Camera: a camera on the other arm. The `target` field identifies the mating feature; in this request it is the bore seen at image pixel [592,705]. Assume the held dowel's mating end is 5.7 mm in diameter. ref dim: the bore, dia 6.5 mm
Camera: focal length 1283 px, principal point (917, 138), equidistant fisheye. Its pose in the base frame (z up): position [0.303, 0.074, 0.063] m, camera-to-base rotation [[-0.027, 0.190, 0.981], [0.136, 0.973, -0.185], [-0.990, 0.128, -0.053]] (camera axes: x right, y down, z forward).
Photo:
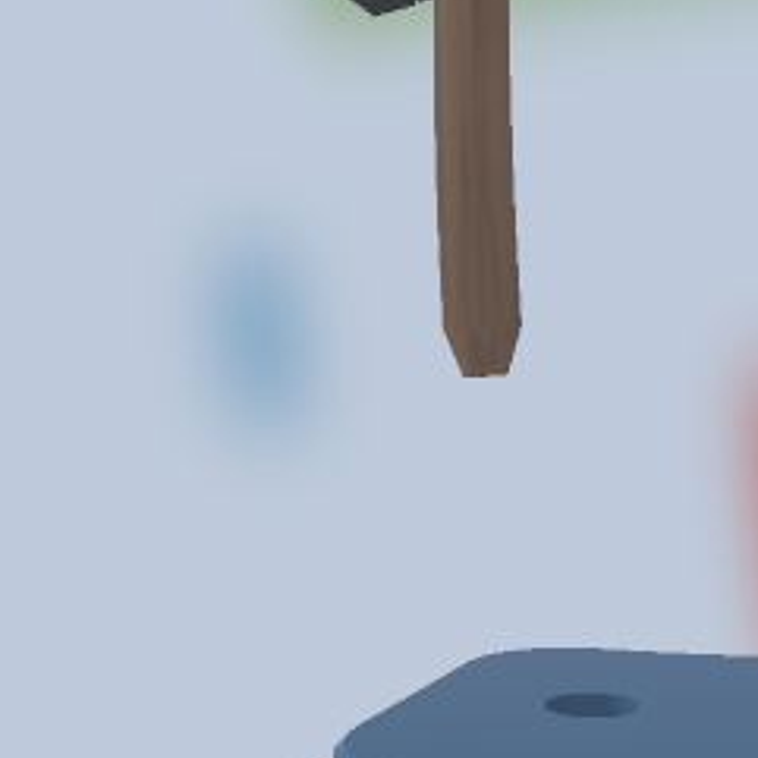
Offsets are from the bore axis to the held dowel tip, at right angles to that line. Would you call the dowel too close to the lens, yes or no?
No

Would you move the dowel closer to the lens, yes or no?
Yes
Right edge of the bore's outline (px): (642, 704)
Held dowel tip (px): (485, 375)
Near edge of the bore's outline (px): (595, 717)
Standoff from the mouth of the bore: 21.2 mm

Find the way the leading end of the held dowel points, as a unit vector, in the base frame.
[-0.01, 1.00, 0.03]
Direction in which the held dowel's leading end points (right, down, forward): [0.10, 0.98, -0.20]

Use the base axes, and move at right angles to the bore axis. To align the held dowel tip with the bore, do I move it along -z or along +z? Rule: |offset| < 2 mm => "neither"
-z
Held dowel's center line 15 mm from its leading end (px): (474, 166)

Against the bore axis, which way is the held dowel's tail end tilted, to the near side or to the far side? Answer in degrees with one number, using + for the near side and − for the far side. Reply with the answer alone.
-2
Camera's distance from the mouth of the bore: 8.5 cm

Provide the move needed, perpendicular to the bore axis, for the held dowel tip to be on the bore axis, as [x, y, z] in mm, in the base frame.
[-7.3, 1.3, -9.3]

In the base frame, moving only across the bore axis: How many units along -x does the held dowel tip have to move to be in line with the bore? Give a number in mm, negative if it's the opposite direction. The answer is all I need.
7.3

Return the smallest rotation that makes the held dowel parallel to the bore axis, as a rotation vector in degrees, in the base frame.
[6, 0, -1]
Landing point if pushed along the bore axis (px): (486, 670)
